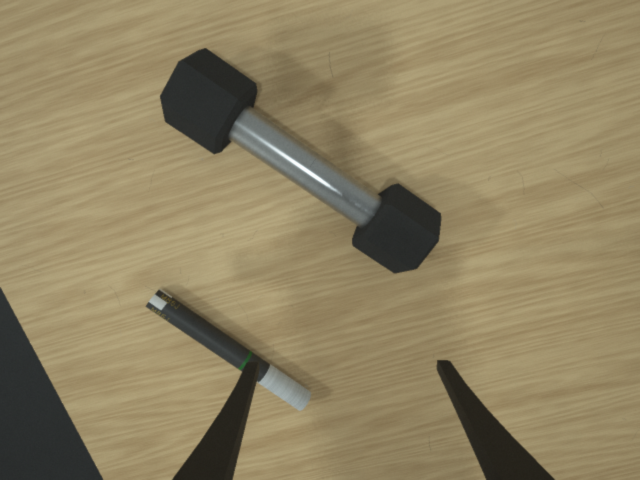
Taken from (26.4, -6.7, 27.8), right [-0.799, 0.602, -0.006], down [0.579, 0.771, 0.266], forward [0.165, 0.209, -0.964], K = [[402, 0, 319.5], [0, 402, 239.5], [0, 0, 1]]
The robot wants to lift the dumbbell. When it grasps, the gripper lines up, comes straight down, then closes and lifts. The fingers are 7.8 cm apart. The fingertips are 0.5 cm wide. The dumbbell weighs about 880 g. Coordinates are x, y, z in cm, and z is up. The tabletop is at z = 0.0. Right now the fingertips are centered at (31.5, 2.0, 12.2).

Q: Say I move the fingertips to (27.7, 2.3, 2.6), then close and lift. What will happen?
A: It slips out as the fingers close.

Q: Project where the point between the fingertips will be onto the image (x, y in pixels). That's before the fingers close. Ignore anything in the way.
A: (390, 254)

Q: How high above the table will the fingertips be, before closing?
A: 2.6 cm
